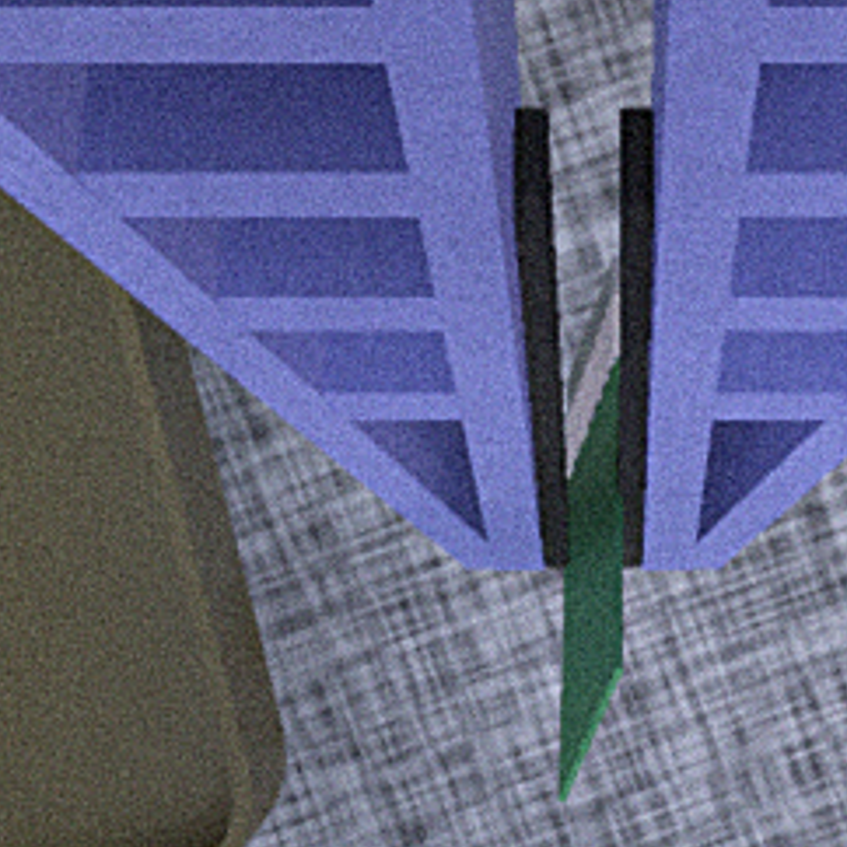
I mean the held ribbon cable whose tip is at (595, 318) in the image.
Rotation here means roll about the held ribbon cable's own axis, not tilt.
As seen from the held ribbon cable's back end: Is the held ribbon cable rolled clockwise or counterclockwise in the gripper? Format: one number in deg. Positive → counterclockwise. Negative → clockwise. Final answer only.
-17.5

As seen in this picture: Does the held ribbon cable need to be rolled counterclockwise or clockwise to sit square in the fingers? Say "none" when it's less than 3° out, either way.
counterclockwise
